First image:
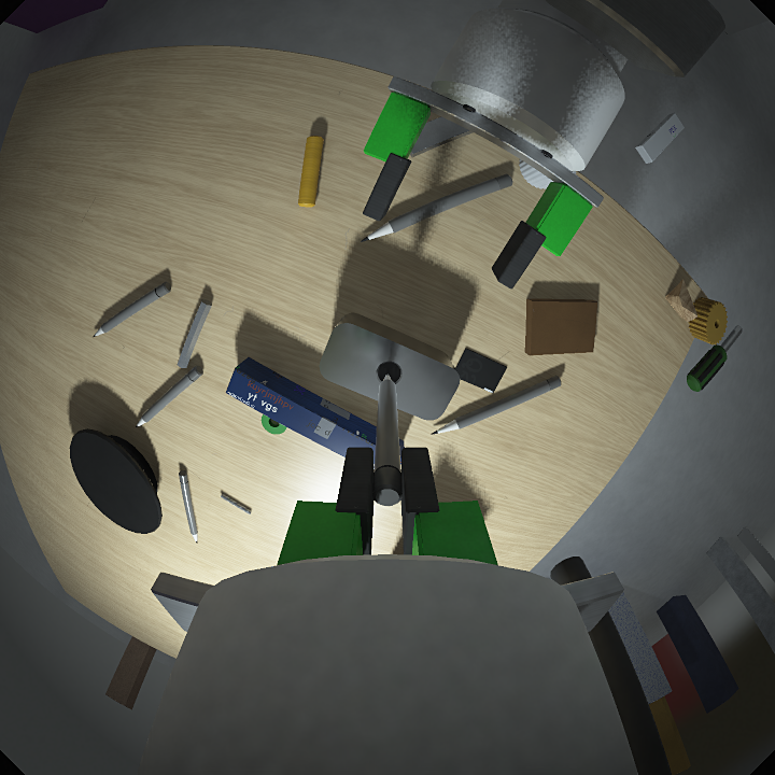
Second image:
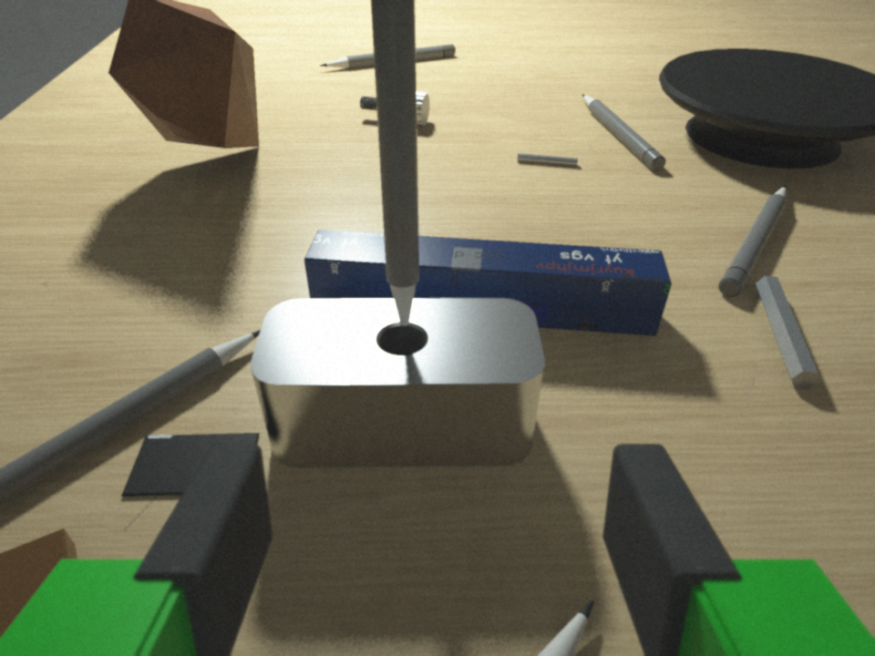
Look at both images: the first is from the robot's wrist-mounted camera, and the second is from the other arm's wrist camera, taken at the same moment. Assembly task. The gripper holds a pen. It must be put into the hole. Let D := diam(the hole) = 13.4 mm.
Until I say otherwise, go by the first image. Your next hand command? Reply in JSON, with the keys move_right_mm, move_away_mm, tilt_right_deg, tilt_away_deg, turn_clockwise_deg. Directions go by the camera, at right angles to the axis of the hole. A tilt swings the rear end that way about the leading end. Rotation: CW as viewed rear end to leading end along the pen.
{"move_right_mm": 1.0, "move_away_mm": -0.1, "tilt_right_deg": 0, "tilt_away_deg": 0, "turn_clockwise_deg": 0}
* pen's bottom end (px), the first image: (387, 373)
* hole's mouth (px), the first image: (389, 373)
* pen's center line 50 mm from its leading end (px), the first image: (387, 413)
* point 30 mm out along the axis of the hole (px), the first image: (389, 394)
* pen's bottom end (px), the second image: (405, 336)
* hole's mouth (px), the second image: (402, 338)
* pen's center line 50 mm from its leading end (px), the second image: (399, 174)
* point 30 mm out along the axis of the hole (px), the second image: (398, 248)
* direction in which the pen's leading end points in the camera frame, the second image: [-0.01, 0.77, 0.64]
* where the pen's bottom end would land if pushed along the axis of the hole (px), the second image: (405, 337)
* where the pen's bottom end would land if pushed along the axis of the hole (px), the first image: (387, 373)
